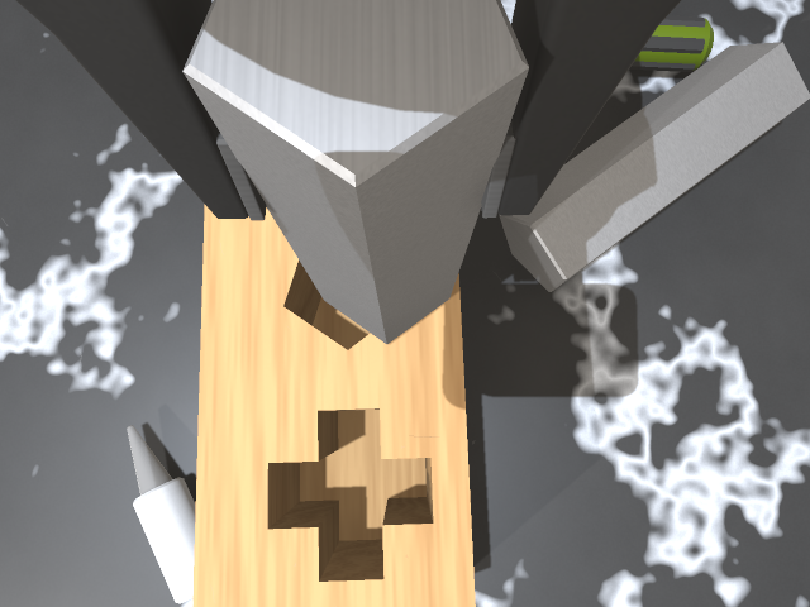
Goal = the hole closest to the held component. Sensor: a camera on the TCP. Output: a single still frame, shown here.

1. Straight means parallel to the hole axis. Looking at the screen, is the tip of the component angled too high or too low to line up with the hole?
Too low
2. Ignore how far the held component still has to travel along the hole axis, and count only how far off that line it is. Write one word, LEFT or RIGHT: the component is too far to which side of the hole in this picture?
RIGHT
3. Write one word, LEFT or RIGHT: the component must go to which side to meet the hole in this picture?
LEFT
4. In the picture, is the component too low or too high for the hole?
It's too high in the picture.
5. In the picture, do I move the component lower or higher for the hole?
Move it lower in the picture.
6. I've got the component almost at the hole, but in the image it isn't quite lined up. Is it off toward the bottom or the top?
top
